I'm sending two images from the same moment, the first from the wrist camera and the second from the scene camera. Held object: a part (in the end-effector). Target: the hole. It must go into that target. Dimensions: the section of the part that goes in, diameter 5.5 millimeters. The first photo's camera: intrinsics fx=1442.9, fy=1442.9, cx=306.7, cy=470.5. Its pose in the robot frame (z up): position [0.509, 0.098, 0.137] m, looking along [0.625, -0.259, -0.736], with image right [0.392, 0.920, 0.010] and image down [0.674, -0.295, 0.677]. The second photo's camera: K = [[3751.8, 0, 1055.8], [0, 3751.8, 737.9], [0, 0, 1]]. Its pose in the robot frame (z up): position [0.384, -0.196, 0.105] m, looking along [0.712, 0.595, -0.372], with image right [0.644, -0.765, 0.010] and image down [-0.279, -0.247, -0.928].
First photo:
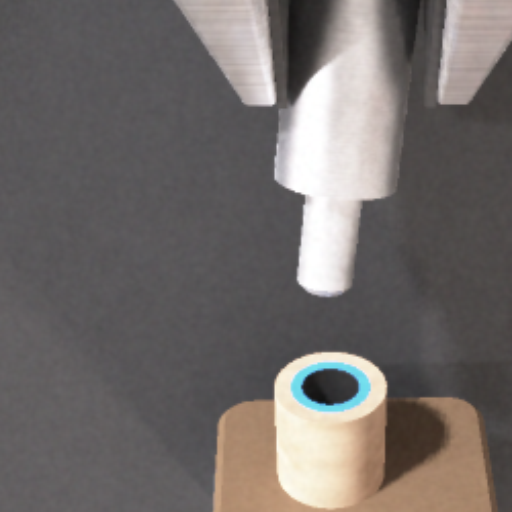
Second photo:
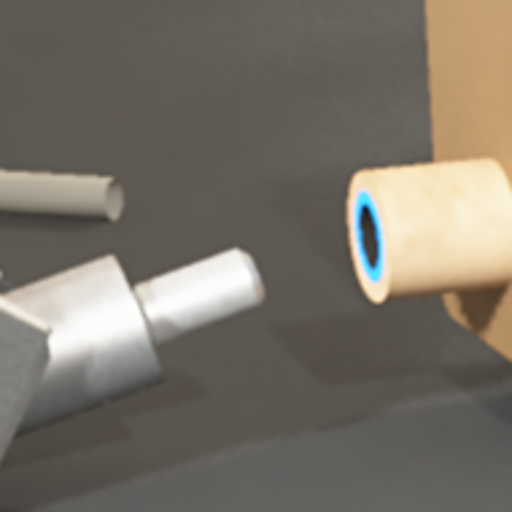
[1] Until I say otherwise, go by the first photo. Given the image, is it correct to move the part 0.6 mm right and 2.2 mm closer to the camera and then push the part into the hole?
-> No. Tilt the part's rear end 6° left and 16° closer to the camera, pivoting on its tip. Then make that move, and push it straight in.

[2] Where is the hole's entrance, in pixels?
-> (330, 386)

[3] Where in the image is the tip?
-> (323, 289)

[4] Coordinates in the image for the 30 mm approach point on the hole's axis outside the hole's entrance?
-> (328, 128)

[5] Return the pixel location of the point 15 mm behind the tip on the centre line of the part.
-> (339, 141)

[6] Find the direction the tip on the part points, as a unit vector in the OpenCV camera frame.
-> [-0.10, 0.89, 0.44]

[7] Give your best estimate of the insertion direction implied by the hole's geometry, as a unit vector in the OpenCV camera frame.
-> [0.02, 0.74, 0.68]

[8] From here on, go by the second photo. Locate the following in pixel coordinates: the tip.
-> (256, 275)

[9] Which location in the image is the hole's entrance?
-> (369, 237)

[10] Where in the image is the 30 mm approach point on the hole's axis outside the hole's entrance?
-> (35, 274)

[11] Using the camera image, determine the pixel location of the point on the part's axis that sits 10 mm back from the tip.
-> (149, 315)

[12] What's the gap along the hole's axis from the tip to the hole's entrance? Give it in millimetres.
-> 10.7 mm

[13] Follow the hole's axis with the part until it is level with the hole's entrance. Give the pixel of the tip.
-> (372, 262)

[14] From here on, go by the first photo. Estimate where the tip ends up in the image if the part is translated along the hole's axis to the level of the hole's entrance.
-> (324, 373)

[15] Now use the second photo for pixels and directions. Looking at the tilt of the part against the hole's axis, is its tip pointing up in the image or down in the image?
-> up
